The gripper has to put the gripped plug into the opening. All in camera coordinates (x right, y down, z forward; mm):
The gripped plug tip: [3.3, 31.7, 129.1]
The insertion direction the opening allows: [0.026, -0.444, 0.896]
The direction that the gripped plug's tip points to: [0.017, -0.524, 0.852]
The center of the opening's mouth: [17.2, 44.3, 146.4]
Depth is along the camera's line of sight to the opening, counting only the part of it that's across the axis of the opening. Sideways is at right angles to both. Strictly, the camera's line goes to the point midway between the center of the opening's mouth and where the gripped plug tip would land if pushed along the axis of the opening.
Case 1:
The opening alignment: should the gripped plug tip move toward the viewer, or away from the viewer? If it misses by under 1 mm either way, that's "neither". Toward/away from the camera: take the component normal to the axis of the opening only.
away
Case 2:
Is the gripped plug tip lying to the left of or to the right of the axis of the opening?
left
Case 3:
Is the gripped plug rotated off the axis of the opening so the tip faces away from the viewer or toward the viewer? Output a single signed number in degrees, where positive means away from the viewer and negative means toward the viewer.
-5.3
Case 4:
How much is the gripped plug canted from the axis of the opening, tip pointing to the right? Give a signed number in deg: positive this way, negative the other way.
-0.1
